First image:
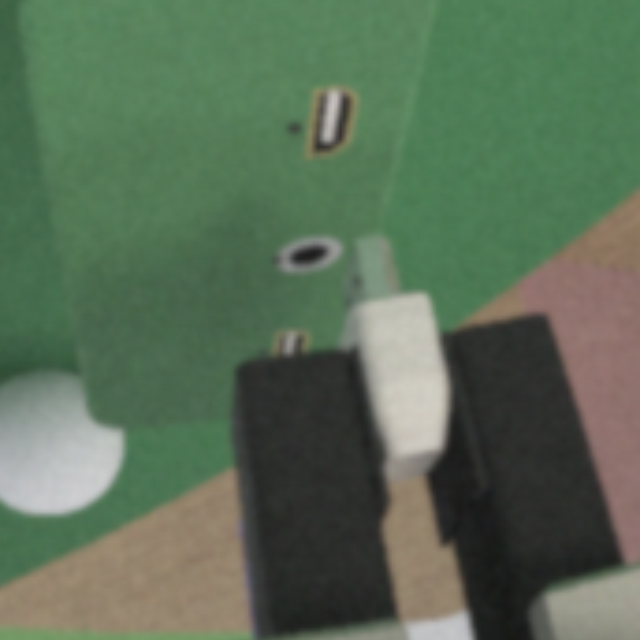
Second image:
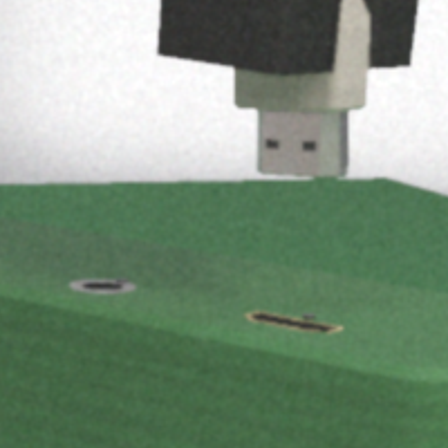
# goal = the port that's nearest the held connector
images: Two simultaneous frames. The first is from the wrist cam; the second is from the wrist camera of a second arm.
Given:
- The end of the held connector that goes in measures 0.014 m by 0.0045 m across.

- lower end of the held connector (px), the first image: (364, 259)
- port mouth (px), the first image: (332, 122)
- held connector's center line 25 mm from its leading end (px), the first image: (403, 448)
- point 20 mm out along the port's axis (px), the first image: (362, 249)
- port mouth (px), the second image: (290, 323)
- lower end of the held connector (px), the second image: (298, 174)
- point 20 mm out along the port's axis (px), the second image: (298, 186)
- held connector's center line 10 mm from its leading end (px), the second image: (299, 102)
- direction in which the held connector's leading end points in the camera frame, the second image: [0.01, 0.93, 0.36]
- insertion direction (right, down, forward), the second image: [-0.04, 0.92, 0.39]
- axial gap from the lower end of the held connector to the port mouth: 2.16 cm
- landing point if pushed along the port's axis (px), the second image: (290, 323)
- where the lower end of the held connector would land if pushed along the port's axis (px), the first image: (332, 122)
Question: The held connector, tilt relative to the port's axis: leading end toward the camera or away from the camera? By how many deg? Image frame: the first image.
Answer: toward, 3.4°
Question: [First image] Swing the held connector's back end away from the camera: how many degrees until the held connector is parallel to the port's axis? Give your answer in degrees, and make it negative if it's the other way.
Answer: -3.4
